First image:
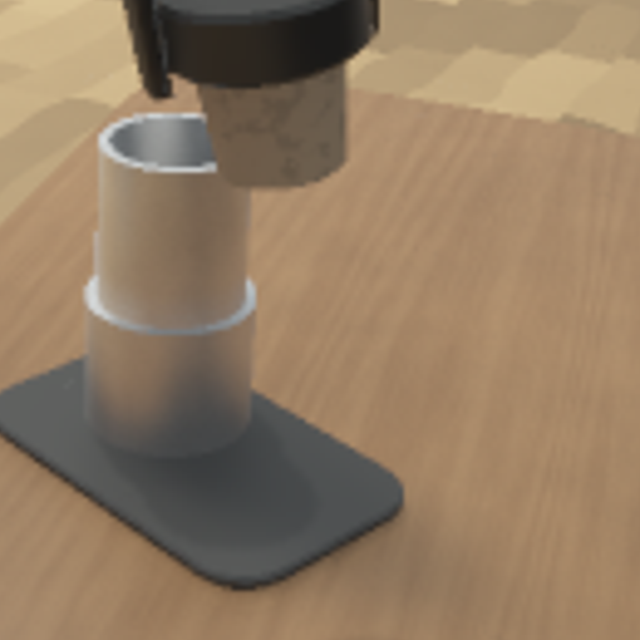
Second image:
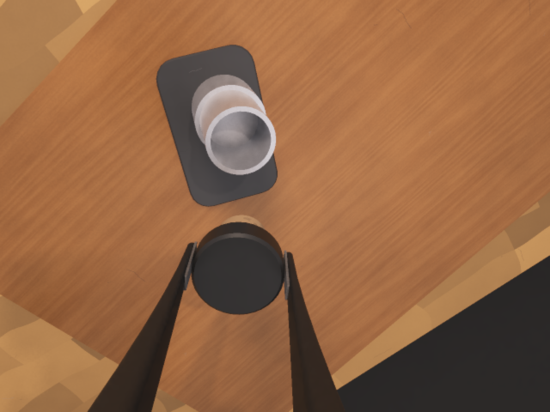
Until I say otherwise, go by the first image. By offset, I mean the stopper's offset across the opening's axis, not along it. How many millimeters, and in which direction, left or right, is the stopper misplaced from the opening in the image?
16.7 mm, right
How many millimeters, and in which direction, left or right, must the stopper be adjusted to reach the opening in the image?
16.7 mm, left
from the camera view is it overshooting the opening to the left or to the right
to the right
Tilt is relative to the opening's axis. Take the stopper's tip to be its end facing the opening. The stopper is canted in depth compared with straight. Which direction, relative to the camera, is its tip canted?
Away from the camera
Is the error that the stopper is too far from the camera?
No
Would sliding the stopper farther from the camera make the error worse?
No
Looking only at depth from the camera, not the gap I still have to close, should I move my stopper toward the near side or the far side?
Toward the far side.
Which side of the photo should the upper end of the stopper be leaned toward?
The right.
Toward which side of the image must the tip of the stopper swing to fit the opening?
Left
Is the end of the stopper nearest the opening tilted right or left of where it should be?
right
